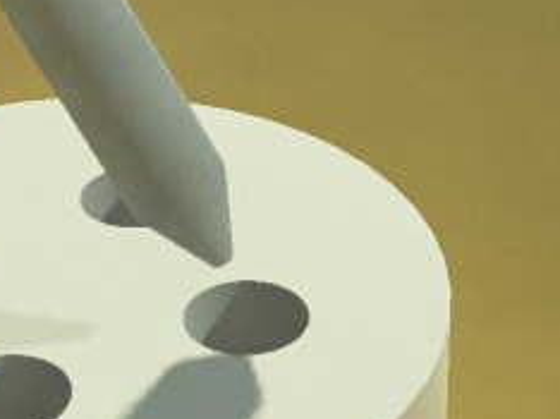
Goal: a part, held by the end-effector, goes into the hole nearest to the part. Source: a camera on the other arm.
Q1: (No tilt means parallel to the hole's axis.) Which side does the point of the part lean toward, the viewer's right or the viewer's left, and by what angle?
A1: The viewer's right, 26°

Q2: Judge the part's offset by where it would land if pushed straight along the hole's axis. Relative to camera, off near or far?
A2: Near

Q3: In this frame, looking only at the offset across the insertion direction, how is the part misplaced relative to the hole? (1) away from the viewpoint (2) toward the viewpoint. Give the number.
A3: 2

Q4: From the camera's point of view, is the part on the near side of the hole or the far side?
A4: The near side.

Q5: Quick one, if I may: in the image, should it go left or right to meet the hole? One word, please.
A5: right

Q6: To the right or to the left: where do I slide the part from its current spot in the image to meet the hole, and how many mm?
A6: To the right, 2.2 mm

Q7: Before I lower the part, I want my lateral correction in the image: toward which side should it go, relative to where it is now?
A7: The right.
